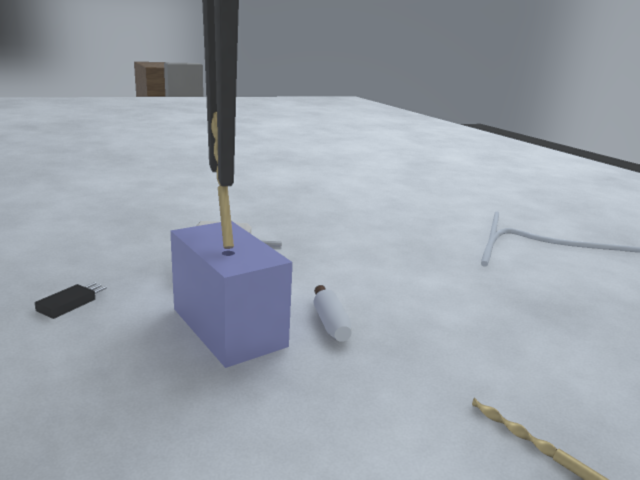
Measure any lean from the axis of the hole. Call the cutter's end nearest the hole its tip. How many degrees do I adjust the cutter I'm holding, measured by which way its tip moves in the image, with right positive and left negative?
-5°
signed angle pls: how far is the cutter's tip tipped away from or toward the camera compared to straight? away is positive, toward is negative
-34°
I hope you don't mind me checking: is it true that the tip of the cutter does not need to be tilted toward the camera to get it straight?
Yes
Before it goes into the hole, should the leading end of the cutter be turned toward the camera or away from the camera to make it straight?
away
